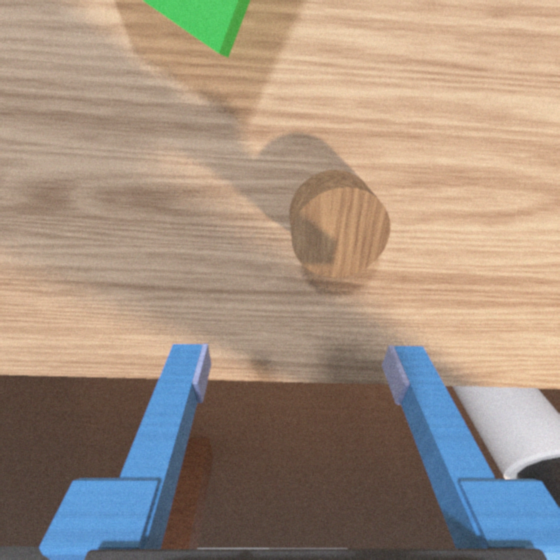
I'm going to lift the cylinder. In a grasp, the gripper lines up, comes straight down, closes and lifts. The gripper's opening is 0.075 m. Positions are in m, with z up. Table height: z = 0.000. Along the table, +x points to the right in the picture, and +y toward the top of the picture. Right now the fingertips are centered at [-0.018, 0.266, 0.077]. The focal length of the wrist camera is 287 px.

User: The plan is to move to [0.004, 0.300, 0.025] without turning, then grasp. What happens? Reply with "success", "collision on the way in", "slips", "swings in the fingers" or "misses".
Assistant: success

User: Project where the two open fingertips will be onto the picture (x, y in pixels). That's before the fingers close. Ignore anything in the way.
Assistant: [262, 227] and [408, 230]

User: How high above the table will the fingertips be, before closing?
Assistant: 0.025 m

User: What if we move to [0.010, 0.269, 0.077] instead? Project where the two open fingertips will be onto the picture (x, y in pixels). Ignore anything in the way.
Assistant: [275, 347] and [451, 349]

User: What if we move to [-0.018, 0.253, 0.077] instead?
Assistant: [214, 372] and [378, 374]

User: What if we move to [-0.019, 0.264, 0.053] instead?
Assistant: [217, 318] and [367, 320]

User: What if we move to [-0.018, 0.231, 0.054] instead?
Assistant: [226, 363] and [359, 364]

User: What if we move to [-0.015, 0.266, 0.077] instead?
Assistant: [216, 353] and [391, 355]

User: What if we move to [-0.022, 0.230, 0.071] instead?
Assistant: [213, 392] and [358, 393]

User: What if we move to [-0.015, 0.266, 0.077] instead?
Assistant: [217, 353] and [391, 355]
